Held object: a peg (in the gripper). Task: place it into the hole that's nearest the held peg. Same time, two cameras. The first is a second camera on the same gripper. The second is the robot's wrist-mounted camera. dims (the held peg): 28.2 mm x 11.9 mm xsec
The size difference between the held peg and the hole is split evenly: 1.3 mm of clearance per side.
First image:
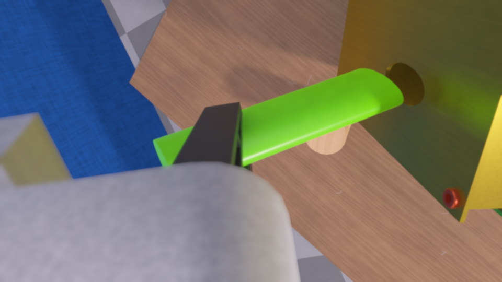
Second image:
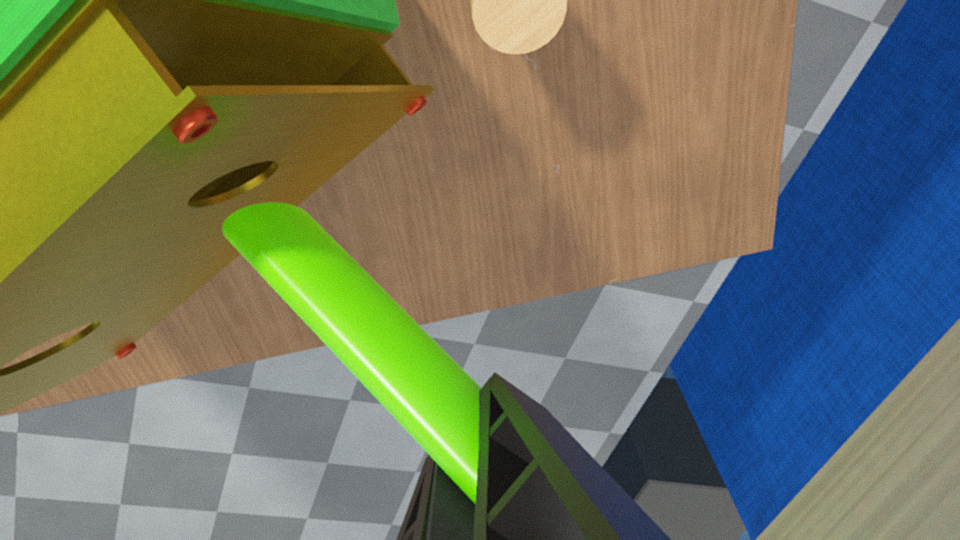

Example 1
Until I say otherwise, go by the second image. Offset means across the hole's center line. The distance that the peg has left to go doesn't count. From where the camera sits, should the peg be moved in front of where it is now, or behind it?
behind

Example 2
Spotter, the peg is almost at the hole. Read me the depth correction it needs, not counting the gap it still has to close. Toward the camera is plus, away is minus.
-2.0 mm

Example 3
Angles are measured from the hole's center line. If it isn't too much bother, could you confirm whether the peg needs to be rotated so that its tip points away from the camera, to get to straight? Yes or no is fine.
No

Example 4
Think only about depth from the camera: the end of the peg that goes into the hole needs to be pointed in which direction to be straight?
Toward the camera

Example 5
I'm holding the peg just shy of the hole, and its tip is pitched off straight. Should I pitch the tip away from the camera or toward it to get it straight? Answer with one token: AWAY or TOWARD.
TOWARD

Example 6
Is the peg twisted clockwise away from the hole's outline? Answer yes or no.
Yes

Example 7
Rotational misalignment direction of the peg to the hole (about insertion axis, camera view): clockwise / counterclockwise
clockwise

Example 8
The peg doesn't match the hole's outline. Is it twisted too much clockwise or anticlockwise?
clockwise

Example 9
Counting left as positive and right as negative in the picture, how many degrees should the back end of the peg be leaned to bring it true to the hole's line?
5°
